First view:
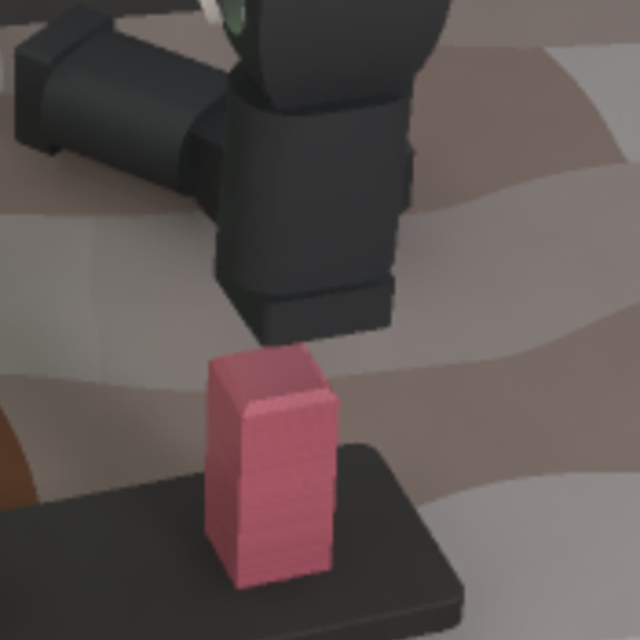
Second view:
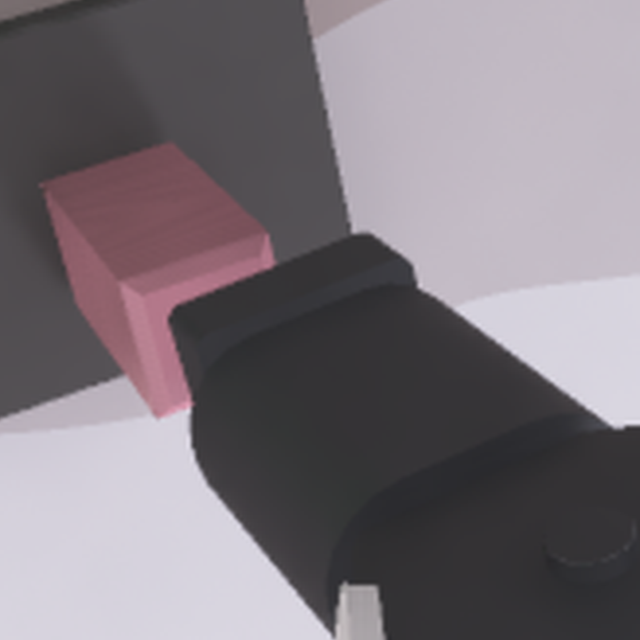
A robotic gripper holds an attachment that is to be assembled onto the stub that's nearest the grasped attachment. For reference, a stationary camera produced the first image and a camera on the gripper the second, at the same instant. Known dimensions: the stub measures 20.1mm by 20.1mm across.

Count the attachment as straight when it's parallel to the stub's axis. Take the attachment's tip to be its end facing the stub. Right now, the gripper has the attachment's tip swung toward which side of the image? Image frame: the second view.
Left
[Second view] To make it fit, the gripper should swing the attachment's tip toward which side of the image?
Right
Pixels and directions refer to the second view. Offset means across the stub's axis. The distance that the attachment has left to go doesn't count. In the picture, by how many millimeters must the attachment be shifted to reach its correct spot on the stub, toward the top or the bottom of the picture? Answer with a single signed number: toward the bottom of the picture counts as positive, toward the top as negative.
+0.9 mm
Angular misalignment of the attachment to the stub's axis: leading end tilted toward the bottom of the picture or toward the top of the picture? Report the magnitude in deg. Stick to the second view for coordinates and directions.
0 degrees
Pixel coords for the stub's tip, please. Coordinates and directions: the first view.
[273, 371]
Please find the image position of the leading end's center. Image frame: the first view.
[301, 300]
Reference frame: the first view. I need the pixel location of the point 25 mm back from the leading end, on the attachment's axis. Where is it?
[311, 191]
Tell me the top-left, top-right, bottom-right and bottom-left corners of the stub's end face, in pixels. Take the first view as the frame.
[221, 355], [298, 341], [326, 387], [248, 402]
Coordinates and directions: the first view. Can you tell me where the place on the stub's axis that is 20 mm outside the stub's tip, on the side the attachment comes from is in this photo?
[277, 287]
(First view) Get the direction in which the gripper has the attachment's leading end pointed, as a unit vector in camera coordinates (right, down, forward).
[-0.10, 0.78, 0.62]
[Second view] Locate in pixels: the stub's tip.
[216, 331]
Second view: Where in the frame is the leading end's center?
[296, 366]
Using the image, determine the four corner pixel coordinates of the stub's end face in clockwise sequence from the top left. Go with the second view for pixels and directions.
[141, 295], [261, 255], [287, 366], [172, 407]
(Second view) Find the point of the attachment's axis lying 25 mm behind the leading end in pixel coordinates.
[383, 448]
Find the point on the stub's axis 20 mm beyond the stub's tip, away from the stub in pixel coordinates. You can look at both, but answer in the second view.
[268, 391]
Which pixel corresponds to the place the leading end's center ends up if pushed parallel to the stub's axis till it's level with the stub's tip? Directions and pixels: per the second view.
[253, 319]
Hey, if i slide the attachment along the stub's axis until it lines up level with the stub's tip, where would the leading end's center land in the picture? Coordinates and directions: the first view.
[298, 367]
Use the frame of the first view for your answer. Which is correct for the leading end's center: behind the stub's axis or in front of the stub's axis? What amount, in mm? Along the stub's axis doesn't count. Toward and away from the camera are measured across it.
1.8 mm behind
